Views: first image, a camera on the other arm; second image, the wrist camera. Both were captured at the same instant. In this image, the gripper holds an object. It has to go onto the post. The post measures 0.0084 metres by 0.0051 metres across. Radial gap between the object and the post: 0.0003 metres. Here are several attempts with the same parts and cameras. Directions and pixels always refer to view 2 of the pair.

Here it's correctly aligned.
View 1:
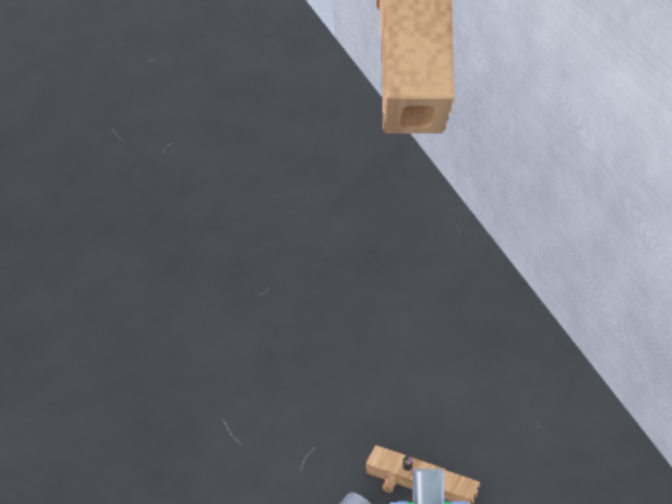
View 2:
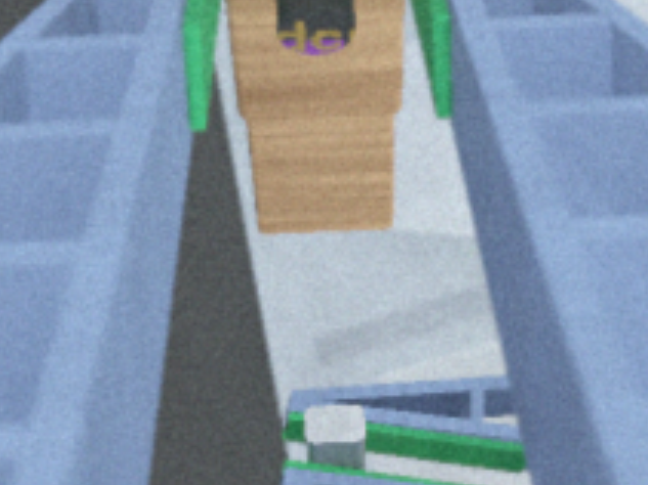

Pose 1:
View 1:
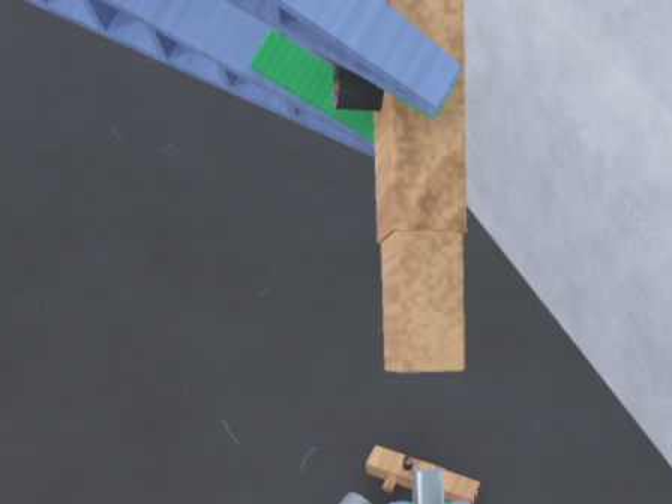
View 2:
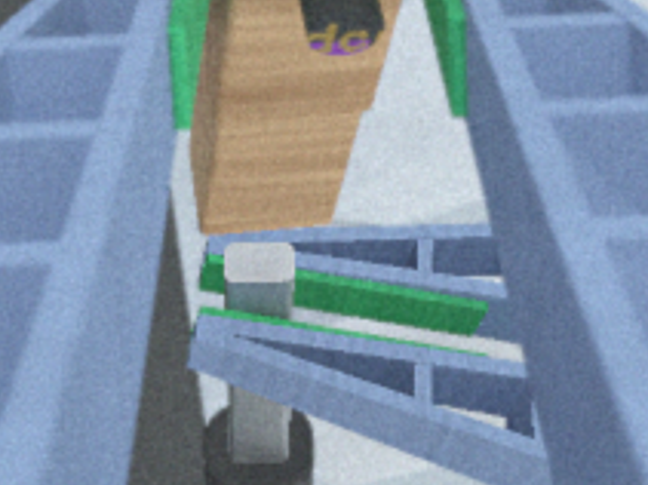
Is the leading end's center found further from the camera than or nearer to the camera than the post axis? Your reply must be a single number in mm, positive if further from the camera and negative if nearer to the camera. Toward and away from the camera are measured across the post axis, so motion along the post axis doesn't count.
-0.3
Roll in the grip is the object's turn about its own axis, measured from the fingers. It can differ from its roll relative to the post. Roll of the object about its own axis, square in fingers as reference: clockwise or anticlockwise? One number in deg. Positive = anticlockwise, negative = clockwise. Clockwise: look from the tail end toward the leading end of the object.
8.0
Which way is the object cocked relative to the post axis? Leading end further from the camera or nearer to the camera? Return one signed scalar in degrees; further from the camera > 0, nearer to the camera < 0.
0.1
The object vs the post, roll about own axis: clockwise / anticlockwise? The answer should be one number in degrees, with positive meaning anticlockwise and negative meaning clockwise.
8.0
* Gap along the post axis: 17.8 mm

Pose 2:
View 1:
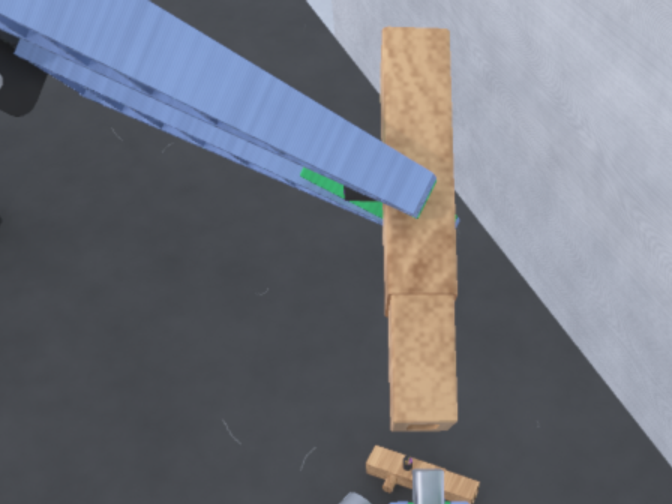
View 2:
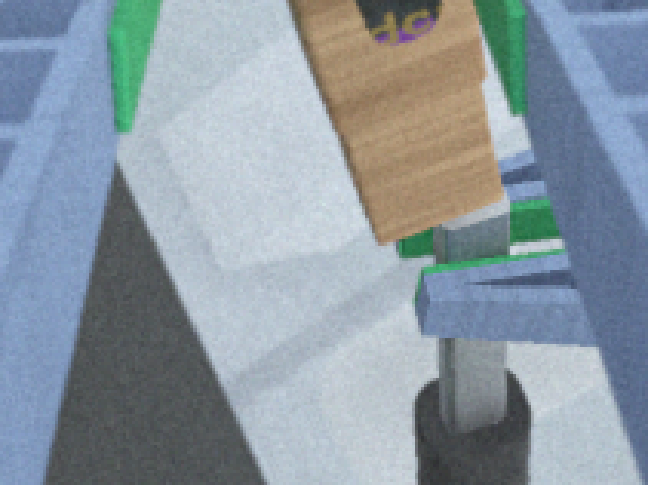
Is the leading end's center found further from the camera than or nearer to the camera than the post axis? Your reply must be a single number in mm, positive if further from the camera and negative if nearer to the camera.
-2.1
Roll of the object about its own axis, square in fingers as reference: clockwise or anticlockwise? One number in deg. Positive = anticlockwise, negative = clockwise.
15.6
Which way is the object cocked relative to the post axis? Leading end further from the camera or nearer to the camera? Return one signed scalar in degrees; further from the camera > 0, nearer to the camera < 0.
1.5
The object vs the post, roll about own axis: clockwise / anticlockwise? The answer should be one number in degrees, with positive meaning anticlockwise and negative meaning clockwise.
-0.5
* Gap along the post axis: 7.7 mm

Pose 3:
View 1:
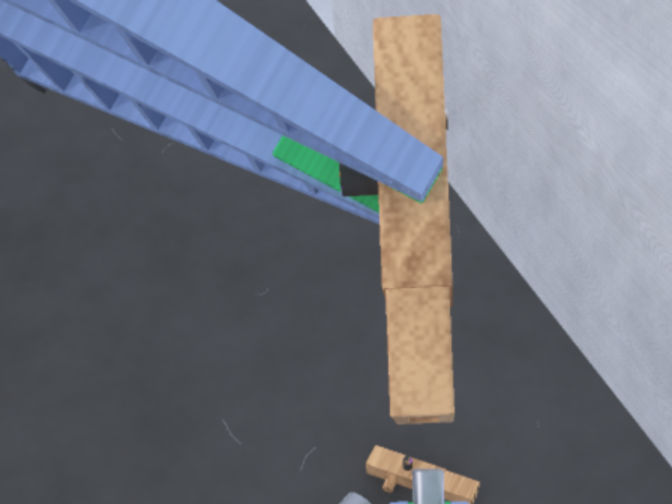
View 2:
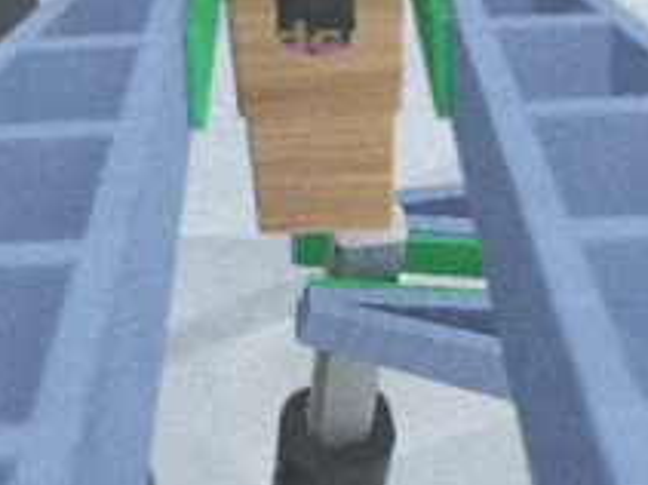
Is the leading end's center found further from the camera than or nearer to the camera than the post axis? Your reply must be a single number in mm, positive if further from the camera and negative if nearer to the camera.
-1.6
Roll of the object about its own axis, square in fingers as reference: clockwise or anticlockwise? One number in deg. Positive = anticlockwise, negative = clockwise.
0.0
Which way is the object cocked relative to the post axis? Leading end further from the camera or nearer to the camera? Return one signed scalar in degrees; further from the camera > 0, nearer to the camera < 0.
1.7
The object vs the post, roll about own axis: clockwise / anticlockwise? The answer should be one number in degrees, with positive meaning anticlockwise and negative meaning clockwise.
-7.5
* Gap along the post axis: 9.1 mm

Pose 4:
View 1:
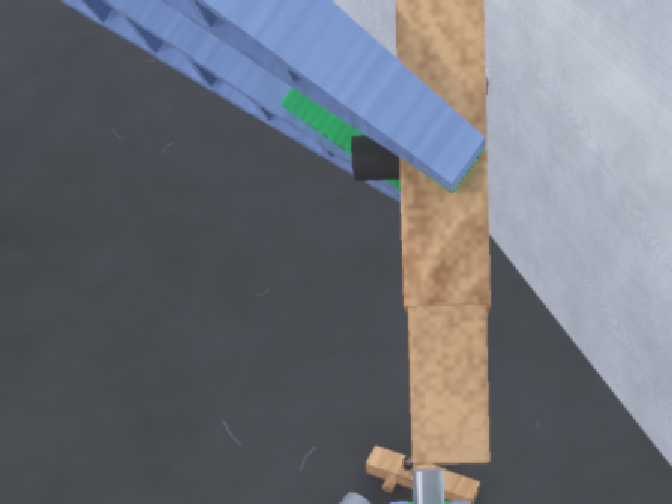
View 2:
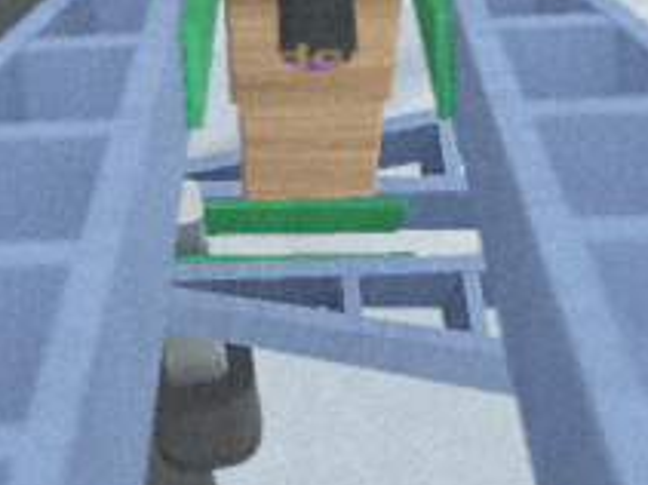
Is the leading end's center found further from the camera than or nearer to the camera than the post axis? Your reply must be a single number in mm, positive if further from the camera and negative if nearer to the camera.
3.2
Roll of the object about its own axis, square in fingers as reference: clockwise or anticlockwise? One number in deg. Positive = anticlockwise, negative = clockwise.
-0.1
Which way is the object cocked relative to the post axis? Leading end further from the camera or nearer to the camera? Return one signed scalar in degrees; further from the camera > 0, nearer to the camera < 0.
-0.1
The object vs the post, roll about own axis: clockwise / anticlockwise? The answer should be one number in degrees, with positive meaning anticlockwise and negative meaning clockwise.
-9.2
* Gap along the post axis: 2.3 mm
